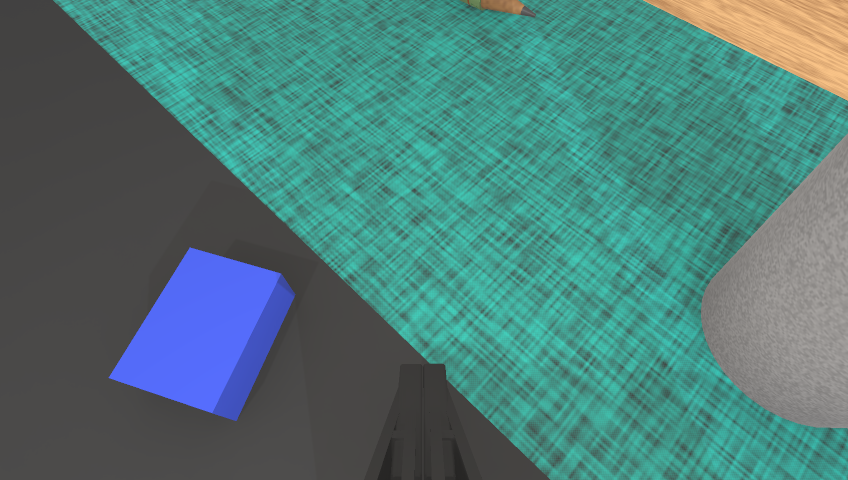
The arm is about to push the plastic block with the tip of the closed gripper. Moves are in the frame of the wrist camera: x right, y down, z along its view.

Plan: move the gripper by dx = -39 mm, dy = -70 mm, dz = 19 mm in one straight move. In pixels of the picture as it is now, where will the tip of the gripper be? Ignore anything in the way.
(294, 132)

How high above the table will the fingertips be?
28 mm

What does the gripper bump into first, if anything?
Nothing
